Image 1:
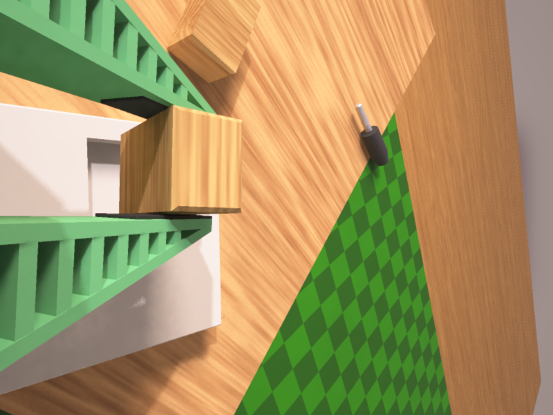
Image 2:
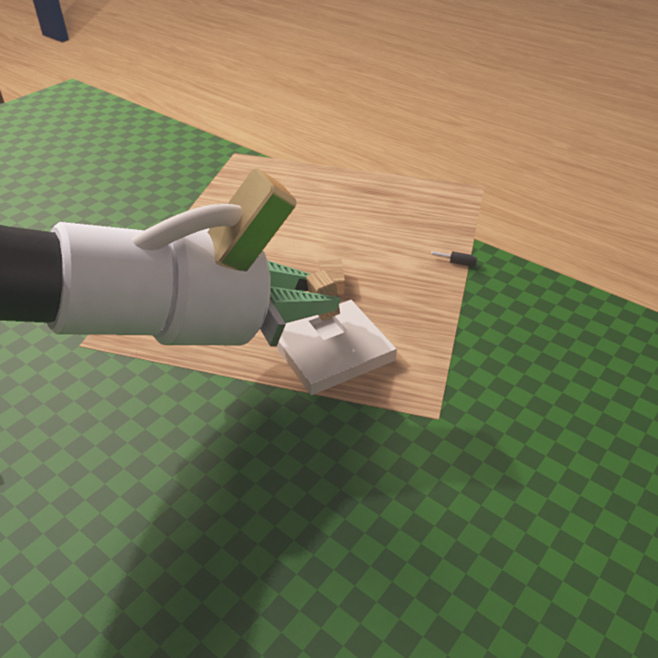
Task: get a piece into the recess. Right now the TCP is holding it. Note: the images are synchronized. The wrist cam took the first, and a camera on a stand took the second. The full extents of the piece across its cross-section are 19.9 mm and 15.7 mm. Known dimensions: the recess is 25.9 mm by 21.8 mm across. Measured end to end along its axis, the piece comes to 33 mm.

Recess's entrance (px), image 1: (127, 186)
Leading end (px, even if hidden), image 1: (149, 177)
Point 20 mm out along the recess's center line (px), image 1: (162, 183)
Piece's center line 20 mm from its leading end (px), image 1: (183, 168)
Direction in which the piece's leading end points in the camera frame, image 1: [-0.64, 0.03, 0.77]
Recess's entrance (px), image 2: (327, 325)
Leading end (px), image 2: (326, 311)
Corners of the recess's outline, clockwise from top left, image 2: (307, 320), (331, 312), (347, 330), (323, 340)
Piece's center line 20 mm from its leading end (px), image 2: (322, 291)
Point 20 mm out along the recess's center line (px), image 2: (327, 306)
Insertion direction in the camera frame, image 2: [0.00, 0.74, 0.67]
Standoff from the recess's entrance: 13.9 mm
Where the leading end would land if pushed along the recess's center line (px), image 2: (326, 324)
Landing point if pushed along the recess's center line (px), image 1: (126, 179)

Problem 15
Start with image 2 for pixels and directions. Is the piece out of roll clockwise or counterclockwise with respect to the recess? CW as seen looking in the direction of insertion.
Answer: Clockwise

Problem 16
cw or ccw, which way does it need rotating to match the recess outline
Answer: ccw

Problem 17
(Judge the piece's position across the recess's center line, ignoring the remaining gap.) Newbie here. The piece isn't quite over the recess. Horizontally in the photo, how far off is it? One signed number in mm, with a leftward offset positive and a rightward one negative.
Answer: +1.2 mm

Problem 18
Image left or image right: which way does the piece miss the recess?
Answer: Image left

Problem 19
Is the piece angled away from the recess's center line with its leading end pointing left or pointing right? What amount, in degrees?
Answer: 7° right

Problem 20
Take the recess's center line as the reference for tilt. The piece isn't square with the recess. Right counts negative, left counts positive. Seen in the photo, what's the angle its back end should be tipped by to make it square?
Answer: -7°

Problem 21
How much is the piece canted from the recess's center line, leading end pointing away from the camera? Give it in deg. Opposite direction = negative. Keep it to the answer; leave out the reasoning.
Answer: 1

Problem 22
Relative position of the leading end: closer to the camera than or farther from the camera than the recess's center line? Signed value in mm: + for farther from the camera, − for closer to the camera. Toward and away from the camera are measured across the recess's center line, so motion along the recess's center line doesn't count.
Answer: 1.4

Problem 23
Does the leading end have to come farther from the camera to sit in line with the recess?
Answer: No
